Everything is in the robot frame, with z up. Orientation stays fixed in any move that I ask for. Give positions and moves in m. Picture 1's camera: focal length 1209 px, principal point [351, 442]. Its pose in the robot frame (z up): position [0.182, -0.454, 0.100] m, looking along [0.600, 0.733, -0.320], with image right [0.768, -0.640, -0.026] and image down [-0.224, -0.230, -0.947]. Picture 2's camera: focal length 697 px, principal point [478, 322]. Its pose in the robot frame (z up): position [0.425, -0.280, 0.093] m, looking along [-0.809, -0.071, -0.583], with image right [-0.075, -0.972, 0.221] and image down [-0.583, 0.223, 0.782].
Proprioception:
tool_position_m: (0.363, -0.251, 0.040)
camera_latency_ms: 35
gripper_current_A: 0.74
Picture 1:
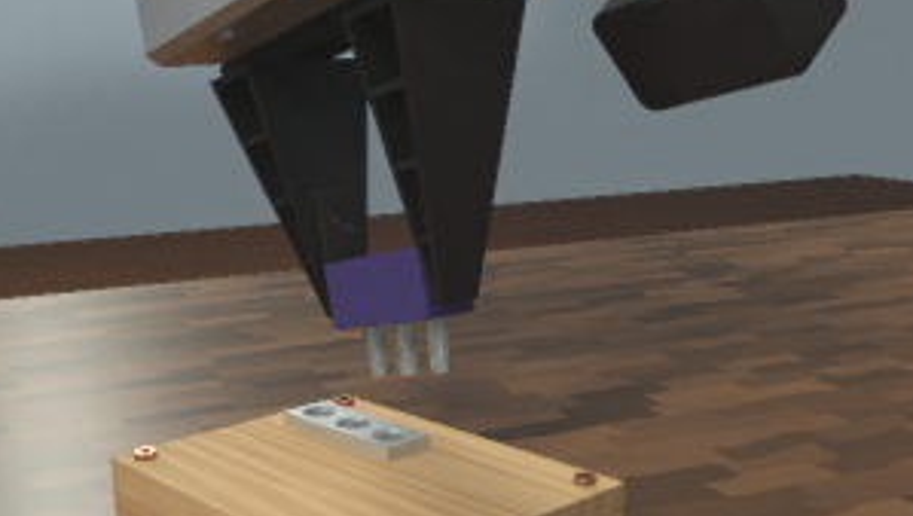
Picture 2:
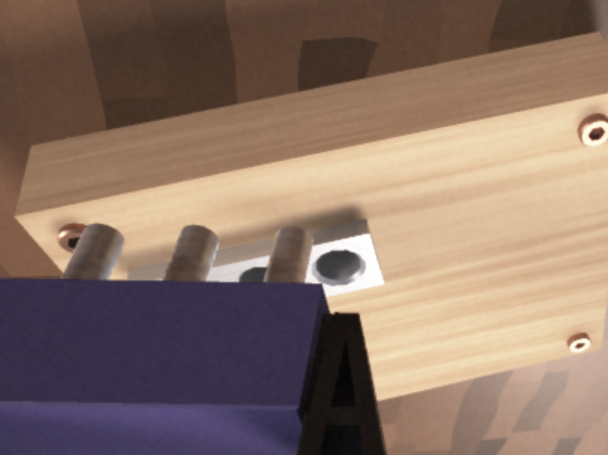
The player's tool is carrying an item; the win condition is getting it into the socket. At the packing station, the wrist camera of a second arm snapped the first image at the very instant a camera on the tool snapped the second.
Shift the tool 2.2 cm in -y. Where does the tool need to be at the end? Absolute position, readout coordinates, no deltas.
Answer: (0.363, -0.273, 0.040)
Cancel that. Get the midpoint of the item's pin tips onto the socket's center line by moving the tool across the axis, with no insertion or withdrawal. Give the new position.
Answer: (0.344, -0.253, 0.040)
